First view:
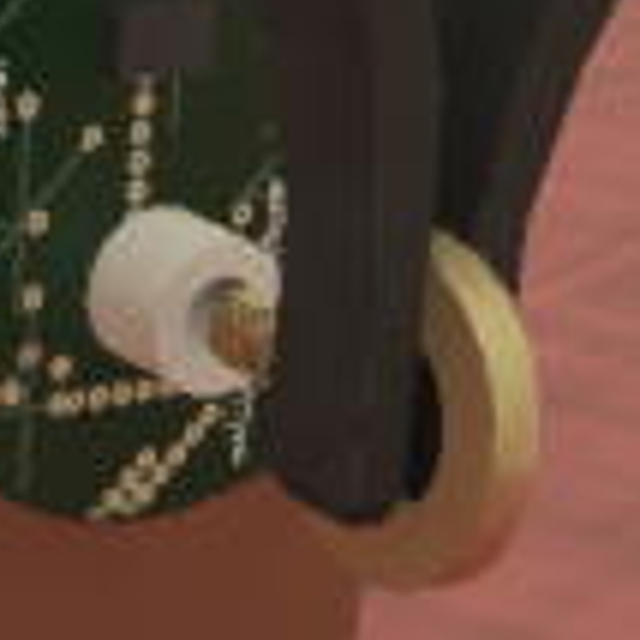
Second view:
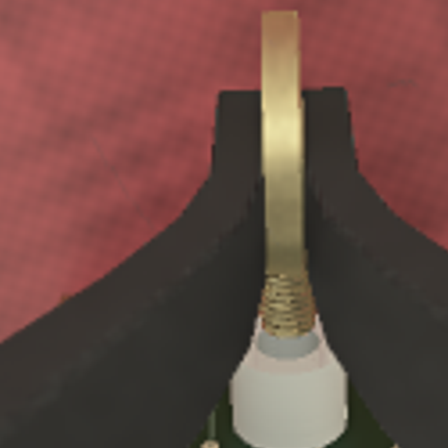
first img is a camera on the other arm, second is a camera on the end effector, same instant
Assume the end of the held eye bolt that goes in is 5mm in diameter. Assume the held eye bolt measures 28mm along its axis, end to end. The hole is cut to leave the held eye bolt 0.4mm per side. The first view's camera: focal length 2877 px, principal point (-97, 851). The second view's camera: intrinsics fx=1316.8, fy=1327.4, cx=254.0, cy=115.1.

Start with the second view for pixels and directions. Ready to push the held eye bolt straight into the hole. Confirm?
Yes. It's lined up and straight, so guide it straight in.
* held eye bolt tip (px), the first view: (234, 326)
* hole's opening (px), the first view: (221, 318)
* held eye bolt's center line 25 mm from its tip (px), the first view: (482, 453)
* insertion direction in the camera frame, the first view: [-0.49, -0.43, 0.76]
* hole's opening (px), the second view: (287, 341)
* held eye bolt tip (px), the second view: (288, 324)
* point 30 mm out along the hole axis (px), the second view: (278, 16)
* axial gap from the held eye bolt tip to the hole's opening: 1.7 mm
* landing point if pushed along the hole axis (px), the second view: (288, 341)
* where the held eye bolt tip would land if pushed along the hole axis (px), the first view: (219, 318)
